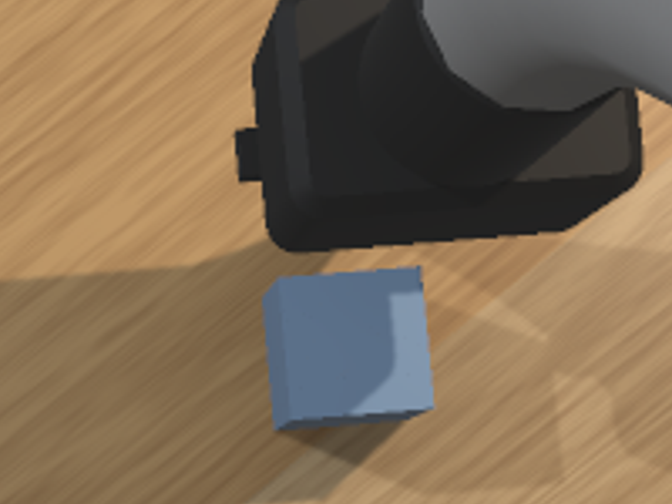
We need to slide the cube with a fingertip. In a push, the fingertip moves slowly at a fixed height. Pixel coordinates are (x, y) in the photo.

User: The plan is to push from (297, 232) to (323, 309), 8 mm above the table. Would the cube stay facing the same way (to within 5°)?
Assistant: Yes
